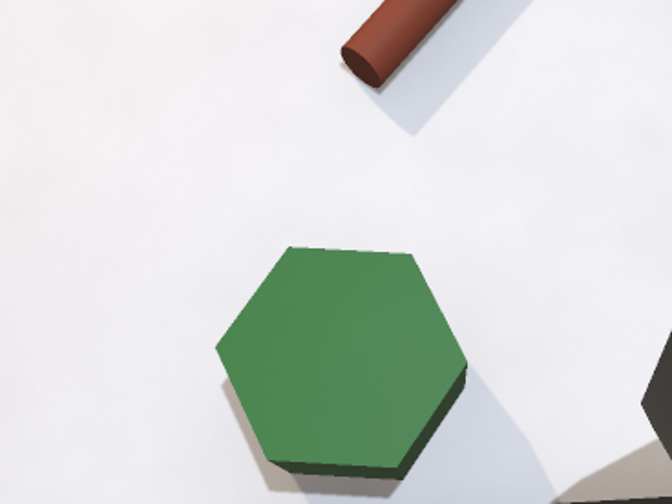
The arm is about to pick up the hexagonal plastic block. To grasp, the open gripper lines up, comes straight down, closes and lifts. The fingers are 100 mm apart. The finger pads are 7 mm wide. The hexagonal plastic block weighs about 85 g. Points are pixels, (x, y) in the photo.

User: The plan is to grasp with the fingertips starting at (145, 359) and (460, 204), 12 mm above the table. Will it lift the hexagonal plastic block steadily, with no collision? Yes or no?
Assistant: No
